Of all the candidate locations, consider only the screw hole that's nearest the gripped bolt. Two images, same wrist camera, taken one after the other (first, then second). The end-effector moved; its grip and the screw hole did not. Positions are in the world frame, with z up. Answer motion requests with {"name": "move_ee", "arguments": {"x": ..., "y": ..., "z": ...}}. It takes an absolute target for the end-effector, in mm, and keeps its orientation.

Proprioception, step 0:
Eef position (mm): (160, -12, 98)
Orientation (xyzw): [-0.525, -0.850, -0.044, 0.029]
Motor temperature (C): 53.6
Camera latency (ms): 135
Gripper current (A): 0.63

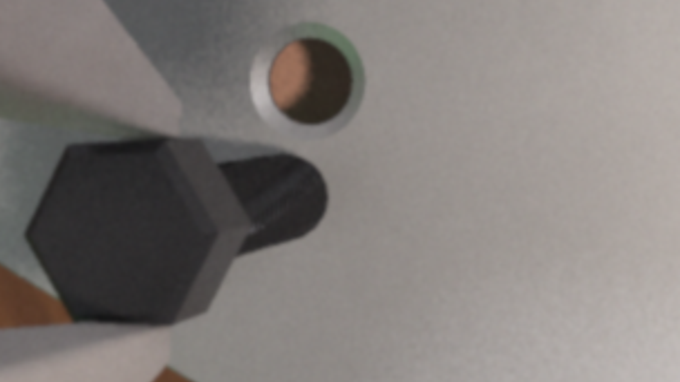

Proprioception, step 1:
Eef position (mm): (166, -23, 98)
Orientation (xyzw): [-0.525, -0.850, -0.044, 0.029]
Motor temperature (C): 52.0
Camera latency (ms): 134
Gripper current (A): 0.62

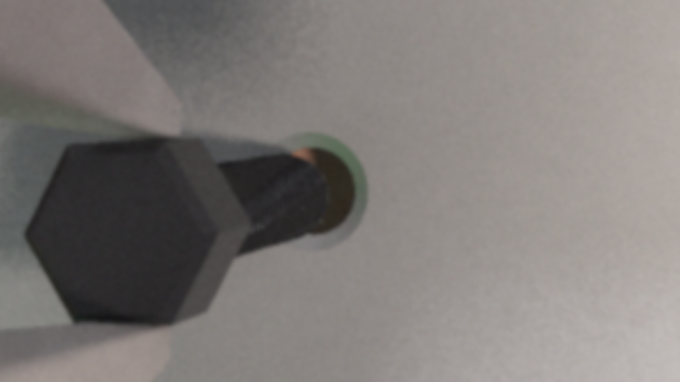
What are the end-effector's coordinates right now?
(166, -23, 98)
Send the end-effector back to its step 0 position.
{"name": "move_ee", "arguments": {"x": 160, "y": -12, "z": 98}}
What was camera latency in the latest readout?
134 ms
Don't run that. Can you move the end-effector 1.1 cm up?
{"name": "move_ee", "arguments": {"x": 166, "y": -23, "z": 109}}
